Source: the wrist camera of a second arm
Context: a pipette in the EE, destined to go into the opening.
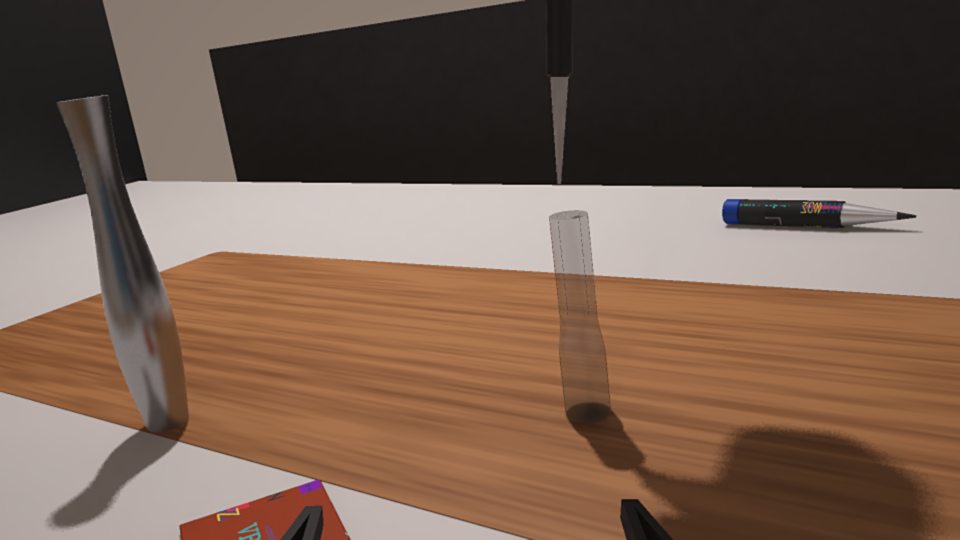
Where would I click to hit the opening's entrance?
[568, 215]
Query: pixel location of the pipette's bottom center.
[559, 183]
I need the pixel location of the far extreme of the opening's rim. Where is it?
[568, 212]
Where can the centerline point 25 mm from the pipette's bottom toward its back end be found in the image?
[559, 106]
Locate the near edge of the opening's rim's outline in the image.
[568, 217]
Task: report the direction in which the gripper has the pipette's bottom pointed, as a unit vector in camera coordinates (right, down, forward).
[0.02, 0.97, 0.24]
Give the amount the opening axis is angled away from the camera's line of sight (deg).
77
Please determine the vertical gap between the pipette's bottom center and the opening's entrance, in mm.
9
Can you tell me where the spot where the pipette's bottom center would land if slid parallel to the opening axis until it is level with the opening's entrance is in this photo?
[562, 211]
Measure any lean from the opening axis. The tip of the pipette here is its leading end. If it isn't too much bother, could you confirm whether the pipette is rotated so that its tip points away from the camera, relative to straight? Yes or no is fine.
No
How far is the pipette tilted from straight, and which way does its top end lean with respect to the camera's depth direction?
3 degrees, top end away from the camera
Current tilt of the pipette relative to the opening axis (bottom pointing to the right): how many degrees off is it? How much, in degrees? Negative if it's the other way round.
-6
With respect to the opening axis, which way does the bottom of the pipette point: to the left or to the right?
left
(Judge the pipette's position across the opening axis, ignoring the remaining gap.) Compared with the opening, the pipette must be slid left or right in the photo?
Right
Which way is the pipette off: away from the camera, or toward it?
away
